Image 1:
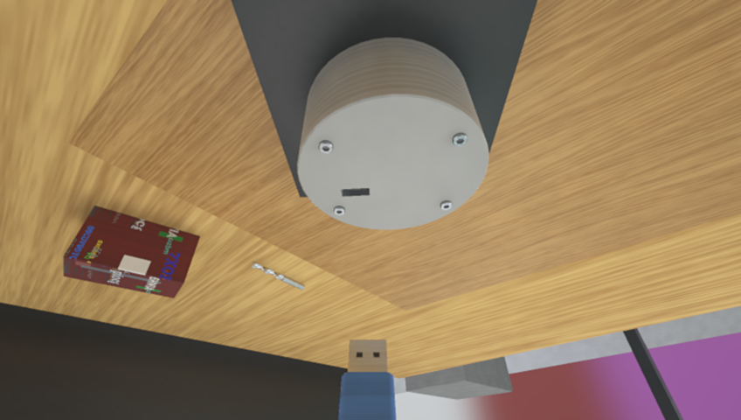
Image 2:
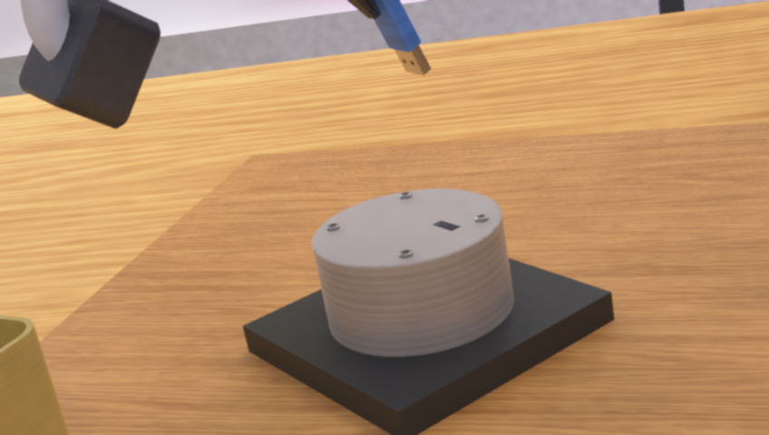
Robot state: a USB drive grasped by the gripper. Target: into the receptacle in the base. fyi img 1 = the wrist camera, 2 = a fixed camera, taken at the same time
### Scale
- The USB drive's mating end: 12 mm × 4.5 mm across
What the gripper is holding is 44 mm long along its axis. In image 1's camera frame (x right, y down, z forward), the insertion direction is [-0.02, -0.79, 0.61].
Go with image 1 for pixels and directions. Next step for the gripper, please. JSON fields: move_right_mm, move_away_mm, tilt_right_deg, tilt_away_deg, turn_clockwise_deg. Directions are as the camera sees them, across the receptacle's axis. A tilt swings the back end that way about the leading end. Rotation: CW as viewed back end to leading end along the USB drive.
{"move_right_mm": -4.5, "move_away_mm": -1.8, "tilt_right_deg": 2, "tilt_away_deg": 21, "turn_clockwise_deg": -3}
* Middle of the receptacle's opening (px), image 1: (355, 192)
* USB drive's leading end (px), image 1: (368, 343)
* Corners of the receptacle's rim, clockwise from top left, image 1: (340, 189), (369, 187), (370, 195), (342, 196)
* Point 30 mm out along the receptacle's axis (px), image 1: (355, 251)
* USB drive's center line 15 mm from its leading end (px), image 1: (367, 388)
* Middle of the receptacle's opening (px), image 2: (446, 225)
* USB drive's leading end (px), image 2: (418, 70)
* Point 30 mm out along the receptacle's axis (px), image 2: (435, 155)
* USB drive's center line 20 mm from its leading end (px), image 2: (396, 28)
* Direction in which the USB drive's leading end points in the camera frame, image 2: [0.44, 0.73, 0.53]
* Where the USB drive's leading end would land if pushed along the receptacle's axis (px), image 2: (443, 221)
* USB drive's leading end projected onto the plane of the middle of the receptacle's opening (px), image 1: (365, 194)
